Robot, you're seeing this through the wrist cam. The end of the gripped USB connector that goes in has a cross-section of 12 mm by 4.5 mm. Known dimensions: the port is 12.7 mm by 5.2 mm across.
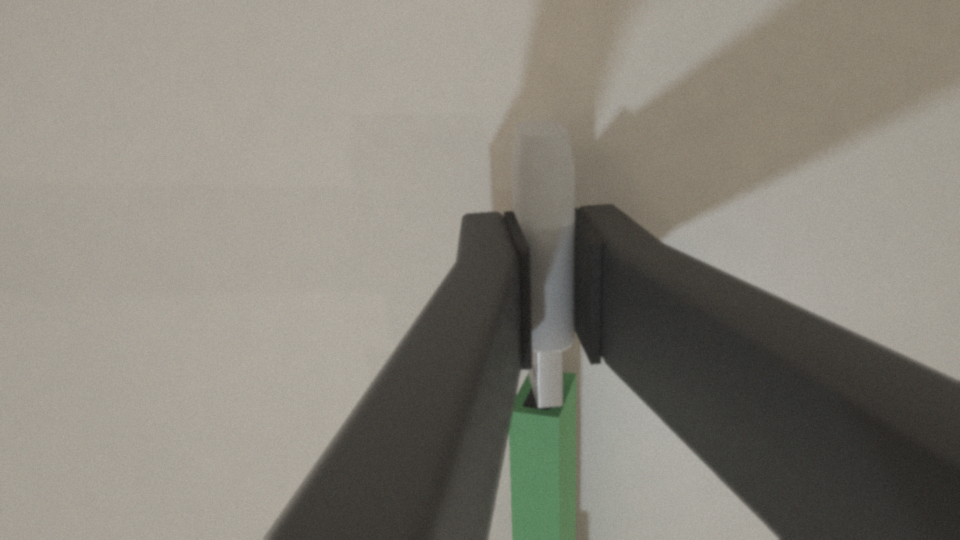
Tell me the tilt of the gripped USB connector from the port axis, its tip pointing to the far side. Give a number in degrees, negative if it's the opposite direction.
1
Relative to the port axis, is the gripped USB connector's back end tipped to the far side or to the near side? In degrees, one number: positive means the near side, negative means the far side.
1
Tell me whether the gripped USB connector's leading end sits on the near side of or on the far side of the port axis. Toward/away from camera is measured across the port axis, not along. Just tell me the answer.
near side
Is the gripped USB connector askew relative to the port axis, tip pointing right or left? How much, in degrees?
0°
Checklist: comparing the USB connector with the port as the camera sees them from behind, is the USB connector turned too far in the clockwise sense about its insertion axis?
No
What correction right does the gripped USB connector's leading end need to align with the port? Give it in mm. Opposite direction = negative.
-0.2
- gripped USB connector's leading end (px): (545, 390)
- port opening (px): (543, 391)
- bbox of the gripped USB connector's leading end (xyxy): [528, 373, 563, 408]
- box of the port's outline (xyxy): [521, 374, 564, 410]
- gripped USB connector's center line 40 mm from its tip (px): (541, 178)
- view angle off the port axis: 61°
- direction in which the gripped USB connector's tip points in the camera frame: [0.05, 0.93, 0.35]
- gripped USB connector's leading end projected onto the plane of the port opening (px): (545, 396)
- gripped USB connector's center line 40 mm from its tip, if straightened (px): (542, 177)
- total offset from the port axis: 2.0 mm
